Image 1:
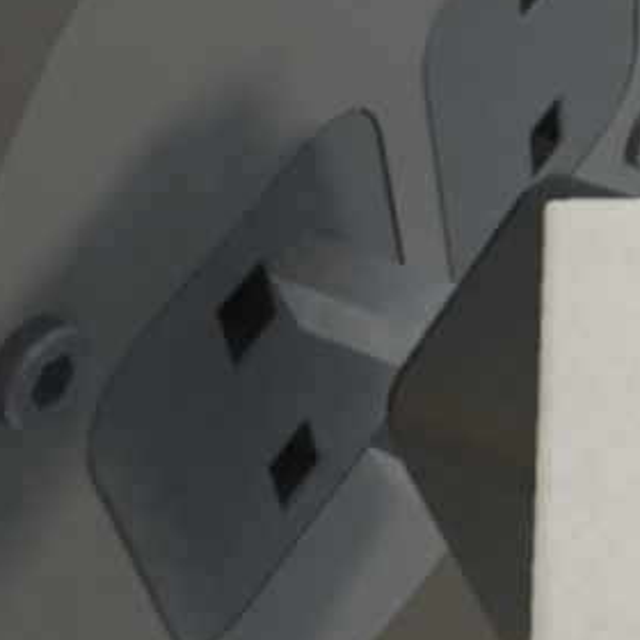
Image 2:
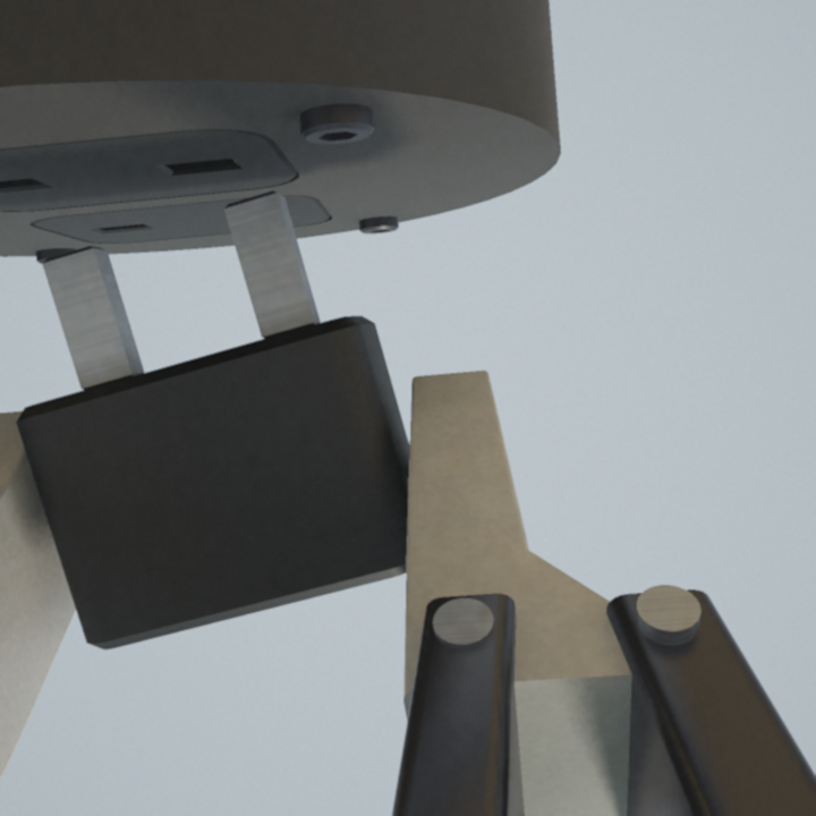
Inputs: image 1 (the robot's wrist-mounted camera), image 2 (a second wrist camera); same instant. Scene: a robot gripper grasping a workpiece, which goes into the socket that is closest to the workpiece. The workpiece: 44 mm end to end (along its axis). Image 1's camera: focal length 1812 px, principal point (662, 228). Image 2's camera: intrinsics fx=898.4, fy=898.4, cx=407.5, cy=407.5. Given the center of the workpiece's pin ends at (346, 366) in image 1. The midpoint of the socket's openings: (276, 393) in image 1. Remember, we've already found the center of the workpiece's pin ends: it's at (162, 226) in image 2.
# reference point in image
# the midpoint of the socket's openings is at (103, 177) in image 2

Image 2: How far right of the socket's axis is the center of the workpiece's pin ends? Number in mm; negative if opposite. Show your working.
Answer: Tip at (162, 226), socket at (103, 177)
Gap along the axis ≈ 5.7 mm
Pushed straight in, it lands at (157, 175)
Its miss has a component of 54.0 px right
Scale that way ≈ 9.23 px/mm
Offset = 54.0 / 9.23 = 5.9 mm
Answer: 5.9
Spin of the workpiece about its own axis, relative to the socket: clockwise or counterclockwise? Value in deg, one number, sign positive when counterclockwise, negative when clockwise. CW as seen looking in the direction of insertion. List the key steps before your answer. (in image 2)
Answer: Across its tip, its midline runs from (48, 260) to (280, 190)
Matched to the socket, that would run from (45, 260) to (281, 191)
So it's rolled about 3° counterclockwise
Answer: 3
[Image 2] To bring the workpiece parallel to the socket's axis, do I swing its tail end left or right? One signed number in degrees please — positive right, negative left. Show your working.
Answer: Tip at (162, 226)
30 mm back along its center line: (237, 476)
If it were straight, that would be at (191, 485)
The difference has a component of 46.1 px right
At about 8.75 px/mm, that's 46.1 / 8.75 = 5.3 mm
Its tail end leans asin(5.3 / 30) = 10° that way, so its tip points left
Answer: -10
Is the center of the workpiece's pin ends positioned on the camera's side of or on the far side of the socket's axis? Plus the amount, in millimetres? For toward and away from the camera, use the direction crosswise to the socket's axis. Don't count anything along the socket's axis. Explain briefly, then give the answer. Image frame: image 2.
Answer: Image 2: tip at (162, 226), socket at (103, 177)
Image 1: tip at (346, 366), socket at (276, 393)
Let g be the gap along the axis, d the offset away from image 2's camera, and s the offset to the right in image 2
s ≈ 5.9 mm
In image 2 it looks 5.7 mm out along the axis: 0.98 g + 0.2 d - 0.01 s = 5.7
In image 1 it looks -4.0 mm across the axis (down is positive): -0.77 d - 0.63 s = -4.0
Solving: g = 5.8 mm, d = 0.4 mm
Answer: Far side, 0.4 mm
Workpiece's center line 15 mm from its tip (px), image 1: (518, 433)
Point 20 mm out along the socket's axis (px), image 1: (500, 511)
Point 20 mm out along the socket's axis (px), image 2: (124, 355)
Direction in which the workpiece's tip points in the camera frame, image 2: [-0.27, -0.96, -0.08]
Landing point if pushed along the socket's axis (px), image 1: (282, 333)
